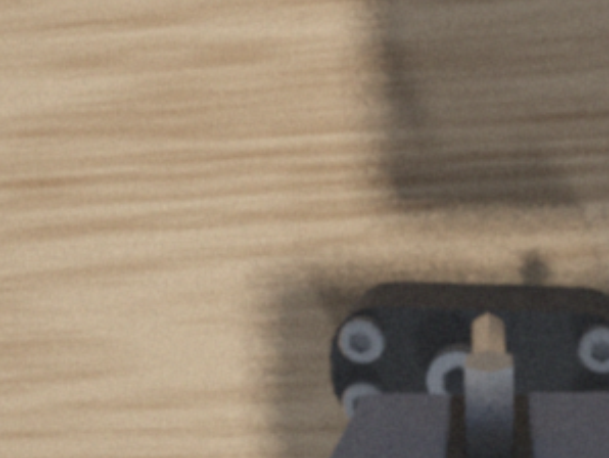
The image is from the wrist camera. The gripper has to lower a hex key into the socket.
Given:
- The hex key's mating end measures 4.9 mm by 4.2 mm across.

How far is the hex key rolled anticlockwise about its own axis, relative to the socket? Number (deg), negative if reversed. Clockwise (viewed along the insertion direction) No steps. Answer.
0.1
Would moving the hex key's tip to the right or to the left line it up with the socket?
Left
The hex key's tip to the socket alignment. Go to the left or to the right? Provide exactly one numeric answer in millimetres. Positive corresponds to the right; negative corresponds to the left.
-2.1
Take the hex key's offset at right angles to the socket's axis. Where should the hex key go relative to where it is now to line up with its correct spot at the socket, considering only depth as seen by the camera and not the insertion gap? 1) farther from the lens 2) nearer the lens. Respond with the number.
1
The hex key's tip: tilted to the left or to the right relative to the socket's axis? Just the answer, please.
Left
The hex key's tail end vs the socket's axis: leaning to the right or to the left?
Right
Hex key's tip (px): (488, 328)
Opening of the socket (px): (458, 382)
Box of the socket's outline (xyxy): [442, 365, 475, 398]
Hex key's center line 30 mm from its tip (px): (489, 435)
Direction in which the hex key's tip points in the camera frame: [0.01, -0.20, 0.98]
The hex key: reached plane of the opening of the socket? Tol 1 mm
Yes
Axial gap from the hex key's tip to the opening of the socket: 0.3 mm
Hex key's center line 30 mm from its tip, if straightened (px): (461, 435)
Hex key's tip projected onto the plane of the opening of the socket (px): (488, 327)
